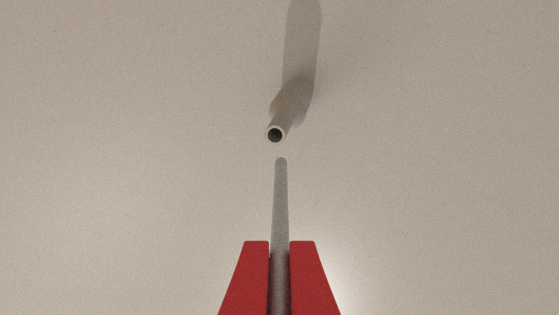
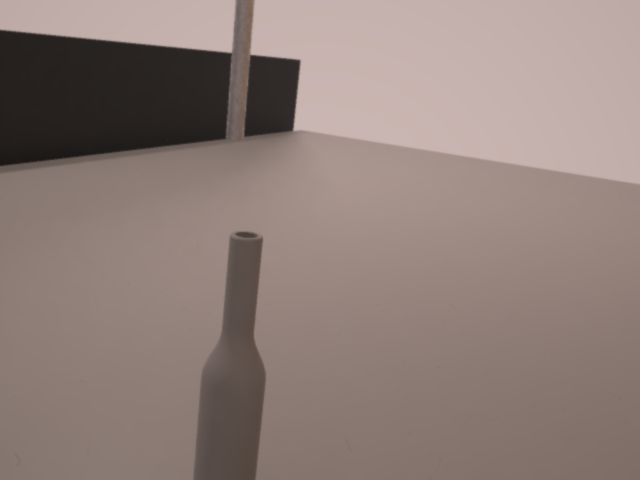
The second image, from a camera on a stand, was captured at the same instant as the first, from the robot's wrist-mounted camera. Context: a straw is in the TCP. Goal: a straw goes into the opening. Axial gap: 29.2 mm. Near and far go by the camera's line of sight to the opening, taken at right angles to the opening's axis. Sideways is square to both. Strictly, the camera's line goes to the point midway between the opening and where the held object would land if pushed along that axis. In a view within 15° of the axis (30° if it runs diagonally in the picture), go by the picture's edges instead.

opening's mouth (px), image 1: [274, 135]
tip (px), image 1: [280, 163]
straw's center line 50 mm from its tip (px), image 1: [280, 206]
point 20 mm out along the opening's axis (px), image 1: [268, 148]
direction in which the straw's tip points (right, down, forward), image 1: [0.01, -0.26, 0.97]
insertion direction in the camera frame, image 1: [0.14, -0.31, 0.94]
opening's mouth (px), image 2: [246, 235]
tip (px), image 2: [234, 138]
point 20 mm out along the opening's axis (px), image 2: [252, 169]
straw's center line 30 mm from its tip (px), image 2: [242, 29]
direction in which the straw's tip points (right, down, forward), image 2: [-0.12, 0.91, 0.39]
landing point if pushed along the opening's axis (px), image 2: [226, 237]
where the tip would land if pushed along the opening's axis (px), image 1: [289, 142]
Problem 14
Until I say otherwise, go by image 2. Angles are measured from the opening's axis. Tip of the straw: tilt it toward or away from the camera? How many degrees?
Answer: Toward, 8.3°
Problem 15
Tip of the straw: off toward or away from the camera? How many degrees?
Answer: Away, 8.3°
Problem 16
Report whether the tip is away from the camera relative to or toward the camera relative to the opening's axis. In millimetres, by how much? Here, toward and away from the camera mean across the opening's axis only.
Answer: toward, 5 mm
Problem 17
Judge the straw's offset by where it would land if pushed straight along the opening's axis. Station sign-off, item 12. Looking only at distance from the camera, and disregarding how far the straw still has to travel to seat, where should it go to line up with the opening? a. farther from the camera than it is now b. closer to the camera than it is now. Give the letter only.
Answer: a
